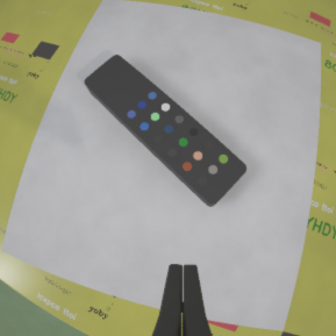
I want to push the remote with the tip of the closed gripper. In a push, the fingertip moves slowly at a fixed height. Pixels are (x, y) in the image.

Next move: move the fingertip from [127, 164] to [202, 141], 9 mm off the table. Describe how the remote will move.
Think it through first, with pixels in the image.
In the image, it goes mostly right.
The center of mass is at [159, 123].
The push's line passes below the center of mass.
Pushing right, below the center of mass, turns it counterclockwise.
Answer: It slides, and turns counterclockwise by about 30° (seen from above).
